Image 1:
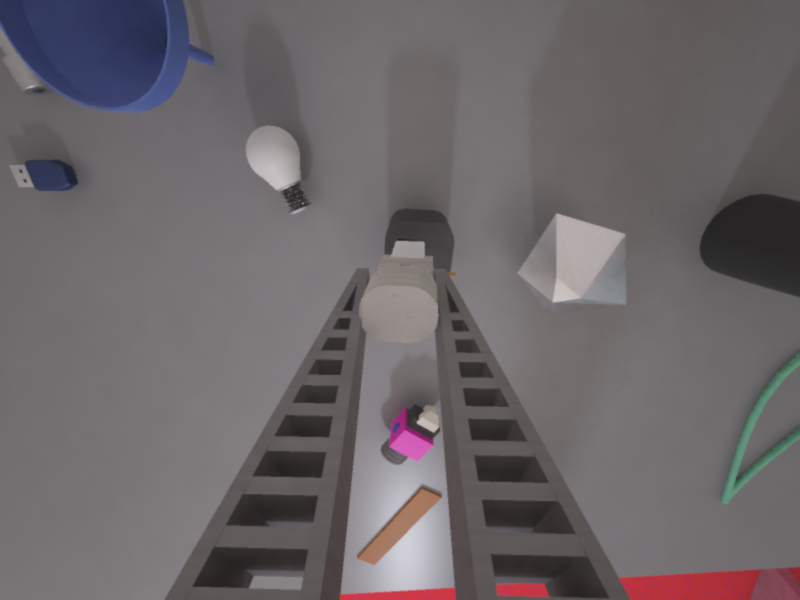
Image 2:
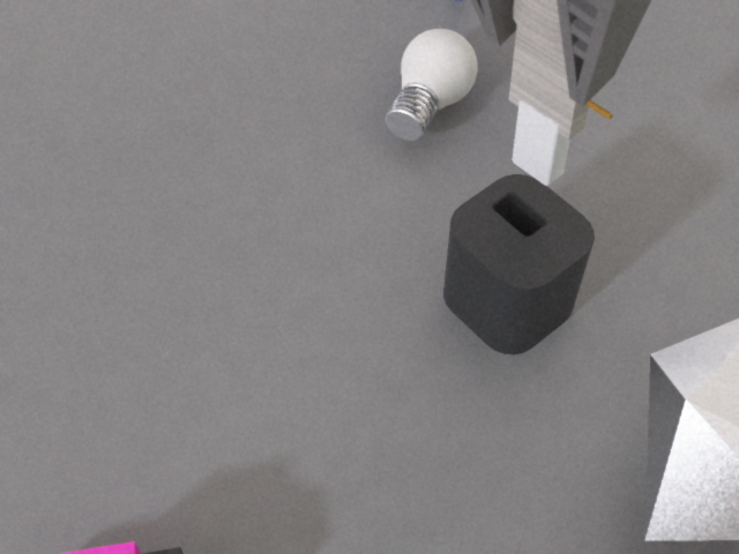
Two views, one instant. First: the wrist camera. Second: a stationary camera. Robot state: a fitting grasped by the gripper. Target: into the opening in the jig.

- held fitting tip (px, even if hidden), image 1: (410, 248)
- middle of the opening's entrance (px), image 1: (410, 248)
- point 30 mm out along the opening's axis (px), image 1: (409, 267)
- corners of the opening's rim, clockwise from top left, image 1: (396, 239), (425, 240), (423, 256), (396, 254)
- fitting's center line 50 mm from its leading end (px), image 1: (402, 292)
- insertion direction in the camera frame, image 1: [0.06, -0.42, 0.91]
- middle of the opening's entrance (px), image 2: (519, 214)
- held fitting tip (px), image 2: (537, 167)
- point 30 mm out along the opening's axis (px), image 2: (533, 141)
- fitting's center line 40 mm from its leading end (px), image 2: (555, 52)
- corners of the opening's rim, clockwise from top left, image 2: (491, 206), (511, 191), (547, 221), (527, 236)
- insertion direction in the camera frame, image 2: [0.01, 0.57, 0.82]
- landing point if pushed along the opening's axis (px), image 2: (529, 205)
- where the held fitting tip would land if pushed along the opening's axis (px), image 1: (410, 239)
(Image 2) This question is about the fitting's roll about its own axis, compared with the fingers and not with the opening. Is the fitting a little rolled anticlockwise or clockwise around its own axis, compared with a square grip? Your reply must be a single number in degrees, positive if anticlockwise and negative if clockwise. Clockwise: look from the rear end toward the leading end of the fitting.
0.0
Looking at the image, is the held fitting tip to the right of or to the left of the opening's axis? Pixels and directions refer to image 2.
right
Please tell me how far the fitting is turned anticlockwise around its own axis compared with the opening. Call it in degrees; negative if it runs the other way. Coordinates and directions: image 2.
2.6
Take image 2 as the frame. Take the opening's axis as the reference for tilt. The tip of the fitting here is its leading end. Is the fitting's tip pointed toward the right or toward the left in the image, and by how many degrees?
Toward the right, 1.9°
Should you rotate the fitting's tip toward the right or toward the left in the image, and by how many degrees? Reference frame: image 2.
Toward the left, 1.9°
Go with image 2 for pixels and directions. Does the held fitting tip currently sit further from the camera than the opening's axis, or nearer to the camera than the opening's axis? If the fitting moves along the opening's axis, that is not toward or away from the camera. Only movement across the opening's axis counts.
further
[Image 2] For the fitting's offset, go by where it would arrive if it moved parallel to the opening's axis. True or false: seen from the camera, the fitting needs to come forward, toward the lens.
True
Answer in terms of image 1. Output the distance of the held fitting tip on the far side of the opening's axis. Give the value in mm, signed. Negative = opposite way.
-4
